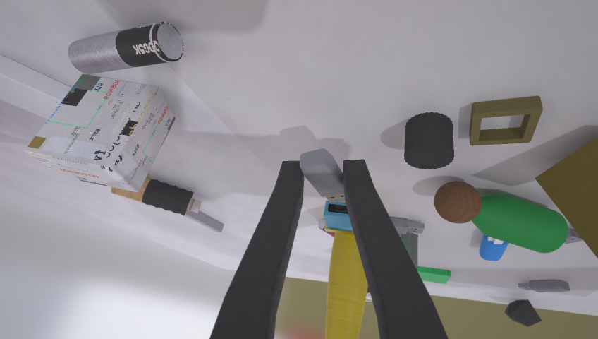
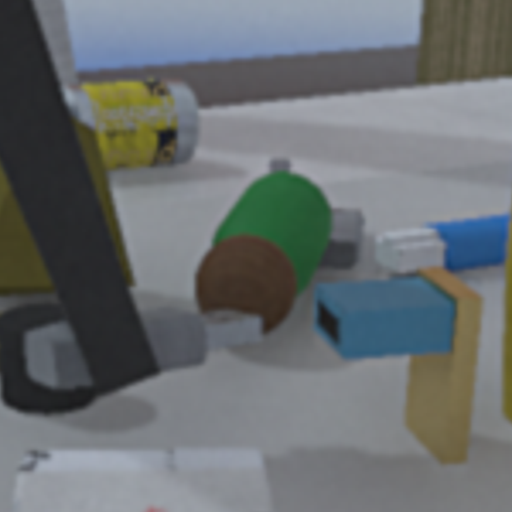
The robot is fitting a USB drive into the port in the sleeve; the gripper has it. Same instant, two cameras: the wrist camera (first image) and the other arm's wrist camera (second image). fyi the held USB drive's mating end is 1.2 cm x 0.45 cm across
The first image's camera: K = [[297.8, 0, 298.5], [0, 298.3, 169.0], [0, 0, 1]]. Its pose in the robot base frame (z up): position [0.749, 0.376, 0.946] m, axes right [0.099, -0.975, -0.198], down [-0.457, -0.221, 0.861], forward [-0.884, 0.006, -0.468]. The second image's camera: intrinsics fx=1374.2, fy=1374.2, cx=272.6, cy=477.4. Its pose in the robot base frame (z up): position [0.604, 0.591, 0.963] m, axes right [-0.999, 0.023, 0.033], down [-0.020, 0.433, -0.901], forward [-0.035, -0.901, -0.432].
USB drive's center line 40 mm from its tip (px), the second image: (41, 359)
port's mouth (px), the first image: (338, 208)
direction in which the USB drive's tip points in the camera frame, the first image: [0.41, 0.50, 0.76]
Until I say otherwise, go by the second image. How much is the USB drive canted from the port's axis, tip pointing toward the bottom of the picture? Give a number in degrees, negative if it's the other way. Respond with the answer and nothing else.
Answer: -5
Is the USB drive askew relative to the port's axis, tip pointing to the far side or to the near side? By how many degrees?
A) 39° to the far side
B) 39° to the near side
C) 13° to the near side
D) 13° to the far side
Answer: D
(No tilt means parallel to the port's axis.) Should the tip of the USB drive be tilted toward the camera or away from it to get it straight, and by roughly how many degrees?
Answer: Toward the camera, 13°
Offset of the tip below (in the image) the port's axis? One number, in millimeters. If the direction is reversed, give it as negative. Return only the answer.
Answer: -0.4
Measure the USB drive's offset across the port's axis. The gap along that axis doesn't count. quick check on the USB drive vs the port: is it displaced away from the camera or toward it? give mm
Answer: away from the camera, 1.9 mm
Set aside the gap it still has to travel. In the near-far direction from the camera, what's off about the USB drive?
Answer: It's too far from the camera.
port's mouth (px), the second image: (328, 321)
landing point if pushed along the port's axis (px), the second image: (324, 319)
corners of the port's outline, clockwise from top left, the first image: (328, 203), (349, 206), (348, 214), (327, 211)
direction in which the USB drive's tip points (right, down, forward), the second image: [0.85, -0.20, 0.49]
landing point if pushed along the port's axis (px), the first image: (342, 208)
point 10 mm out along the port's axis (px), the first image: (337, 201)
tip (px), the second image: (245, 325)
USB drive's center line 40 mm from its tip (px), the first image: (313, 158)
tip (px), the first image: (340, 197)
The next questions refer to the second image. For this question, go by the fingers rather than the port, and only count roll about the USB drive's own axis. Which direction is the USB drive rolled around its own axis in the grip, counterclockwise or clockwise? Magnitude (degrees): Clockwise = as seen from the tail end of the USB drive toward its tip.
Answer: clockwise, 1°
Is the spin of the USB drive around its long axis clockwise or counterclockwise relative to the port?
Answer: counterclockwise
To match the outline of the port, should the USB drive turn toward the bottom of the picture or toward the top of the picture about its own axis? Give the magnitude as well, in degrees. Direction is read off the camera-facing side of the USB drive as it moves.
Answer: down, 10°
